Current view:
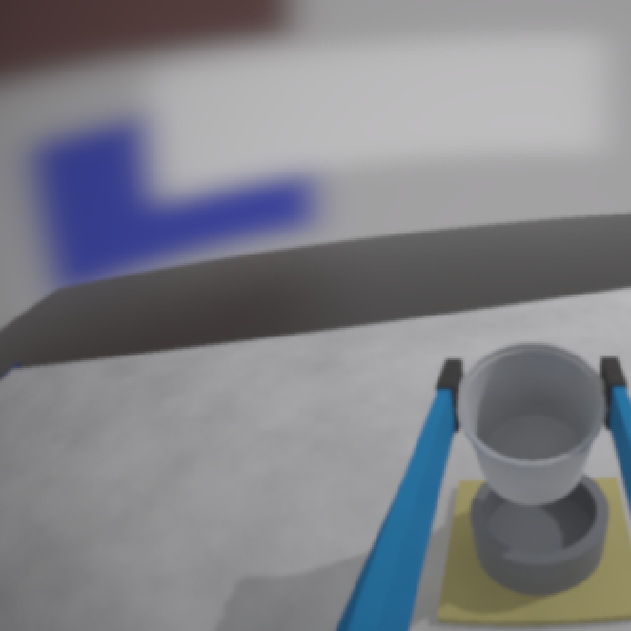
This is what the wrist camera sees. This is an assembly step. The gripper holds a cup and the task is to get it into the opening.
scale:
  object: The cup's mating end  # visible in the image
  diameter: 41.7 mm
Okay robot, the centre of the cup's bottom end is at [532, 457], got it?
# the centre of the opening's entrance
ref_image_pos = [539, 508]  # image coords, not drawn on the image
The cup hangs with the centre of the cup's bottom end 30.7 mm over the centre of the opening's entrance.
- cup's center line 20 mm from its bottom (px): [532, 432]
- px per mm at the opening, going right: 2.3
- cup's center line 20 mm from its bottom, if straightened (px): [531, 418]
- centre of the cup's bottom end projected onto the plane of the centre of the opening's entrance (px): [533, 507]
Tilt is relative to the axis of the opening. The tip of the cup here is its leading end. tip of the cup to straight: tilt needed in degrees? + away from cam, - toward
-20°
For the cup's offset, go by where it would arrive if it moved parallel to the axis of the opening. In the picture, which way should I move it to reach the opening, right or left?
right
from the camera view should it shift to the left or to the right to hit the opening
to the right
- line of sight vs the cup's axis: 27°
